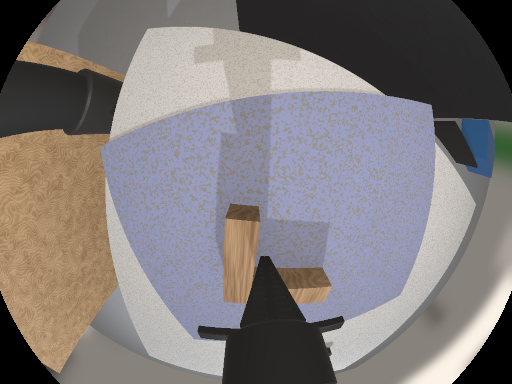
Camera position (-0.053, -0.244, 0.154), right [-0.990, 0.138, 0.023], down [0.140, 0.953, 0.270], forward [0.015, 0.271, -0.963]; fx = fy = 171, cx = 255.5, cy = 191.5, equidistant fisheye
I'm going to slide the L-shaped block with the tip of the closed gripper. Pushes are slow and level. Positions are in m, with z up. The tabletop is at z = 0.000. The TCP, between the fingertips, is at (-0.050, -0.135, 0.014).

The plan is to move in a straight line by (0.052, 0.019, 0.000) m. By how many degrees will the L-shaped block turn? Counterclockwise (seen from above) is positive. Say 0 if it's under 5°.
29
